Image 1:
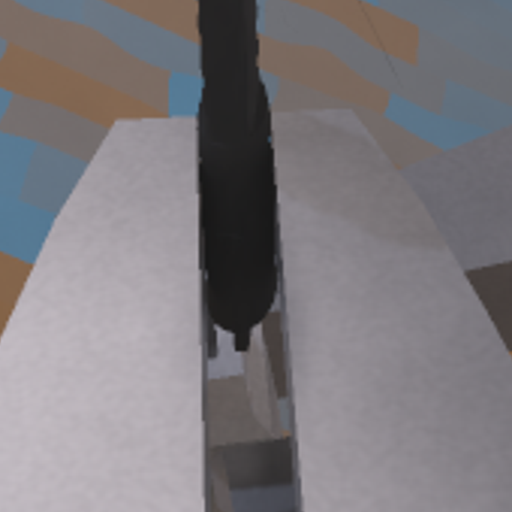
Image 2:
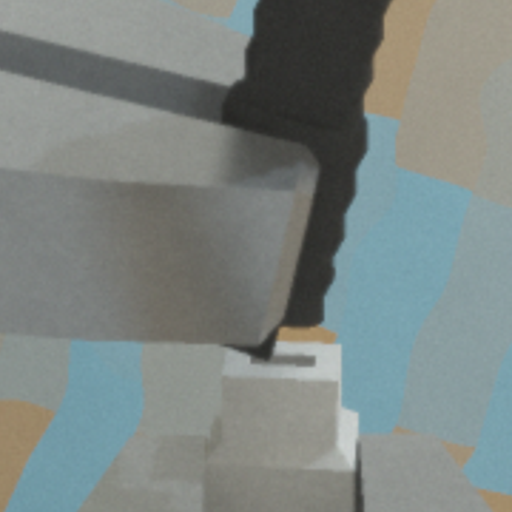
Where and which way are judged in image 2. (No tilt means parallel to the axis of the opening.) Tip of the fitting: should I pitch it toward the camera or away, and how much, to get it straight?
Toward, 8°

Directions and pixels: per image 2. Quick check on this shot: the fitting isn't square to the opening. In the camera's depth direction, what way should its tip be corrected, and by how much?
Toward the camera, 8°

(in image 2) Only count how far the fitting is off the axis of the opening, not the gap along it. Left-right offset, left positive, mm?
3.3 mm

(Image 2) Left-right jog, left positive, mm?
-3.3 mm

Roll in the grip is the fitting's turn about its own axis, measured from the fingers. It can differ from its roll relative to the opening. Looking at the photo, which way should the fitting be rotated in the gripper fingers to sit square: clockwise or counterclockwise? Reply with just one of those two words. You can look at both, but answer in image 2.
counterclockwise

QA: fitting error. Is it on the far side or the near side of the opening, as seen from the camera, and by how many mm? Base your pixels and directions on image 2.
Near side, 3.4 mm

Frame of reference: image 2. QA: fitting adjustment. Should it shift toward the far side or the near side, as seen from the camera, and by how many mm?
Far side, 3.4 mm

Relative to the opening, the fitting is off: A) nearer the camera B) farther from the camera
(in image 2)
A

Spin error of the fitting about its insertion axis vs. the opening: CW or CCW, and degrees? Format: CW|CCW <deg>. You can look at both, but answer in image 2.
CW 10

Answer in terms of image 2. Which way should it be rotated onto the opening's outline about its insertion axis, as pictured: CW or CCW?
CCW

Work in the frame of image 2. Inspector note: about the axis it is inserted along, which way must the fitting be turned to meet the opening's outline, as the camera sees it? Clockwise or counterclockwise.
counterclockwise

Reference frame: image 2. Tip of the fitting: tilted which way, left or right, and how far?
11° to the left

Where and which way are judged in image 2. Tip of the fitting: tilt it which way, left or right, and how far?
11° to the right

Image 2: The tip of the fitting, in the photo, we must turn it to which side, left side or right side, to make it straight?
right
